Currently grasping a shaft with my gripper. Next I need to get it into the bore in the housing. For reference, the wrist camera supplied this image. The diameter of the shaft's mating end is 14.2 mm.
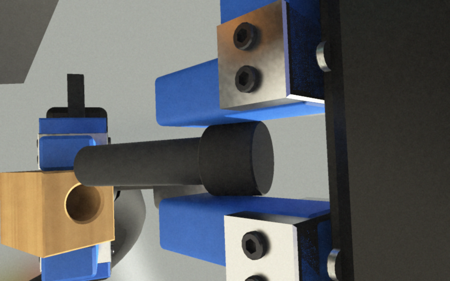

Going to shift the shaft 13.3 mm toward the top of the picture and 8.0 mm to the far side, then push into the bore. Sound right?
No. That move goes the wrong way. Tilt the shaft's tail end 2 degrees toward the bottom of the picture and 14 degrees to the near side, pivoting on its tip. Move the shaft 13.3 mm toward the bottom of the picture and 8.0 mm to the far side. Then slide it straight in.
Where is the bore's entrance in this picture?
(85, 202)
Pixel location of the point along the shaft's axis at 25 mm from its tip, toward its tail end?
(148, 163)
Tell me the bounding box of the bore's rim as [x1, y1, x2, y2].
[67, 183, 102, 221]
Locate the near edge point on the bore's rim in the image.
(67, 202)
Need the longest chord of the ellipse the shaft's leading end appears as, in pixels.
41
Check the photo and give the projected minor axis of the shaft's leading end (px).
31
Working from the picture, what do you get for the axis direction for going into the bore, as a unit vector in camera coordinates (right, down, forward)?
[-0.78, 0.06, 0.62]
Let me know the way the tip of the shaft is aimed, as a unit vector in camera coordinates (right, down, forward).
[-0.91, 0.07, 0.41]
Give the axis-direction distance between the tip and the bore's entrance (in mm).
14.7
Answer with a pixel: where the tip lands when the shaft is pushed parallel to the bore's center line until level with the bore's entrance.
(68, 166)
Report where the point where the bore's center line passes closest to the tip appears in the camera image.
(106, 204)
